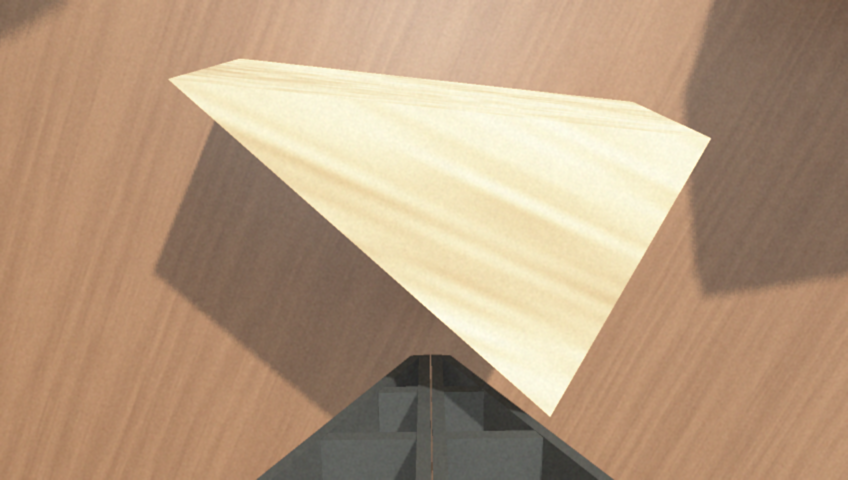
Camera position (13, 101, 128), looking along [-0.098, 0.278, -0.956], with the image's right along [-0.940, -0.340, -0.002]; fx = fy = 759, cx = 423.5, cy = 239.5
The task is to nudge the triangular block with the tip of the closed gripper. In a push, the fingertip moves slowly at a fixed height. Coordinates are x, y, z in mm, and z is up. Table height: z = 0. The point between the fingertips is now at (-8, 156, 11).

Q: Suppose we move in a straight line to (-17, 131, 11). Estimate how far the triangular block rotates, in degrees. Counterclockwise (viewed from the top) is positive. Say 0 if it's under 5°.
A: 35

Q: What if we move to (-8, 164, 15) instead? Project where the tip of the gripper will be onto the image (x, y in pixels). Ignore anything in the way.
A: (413, 418)

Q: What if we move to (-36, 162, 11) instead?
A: (571, 447)

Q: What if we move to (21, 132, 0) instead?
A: (318, 166)
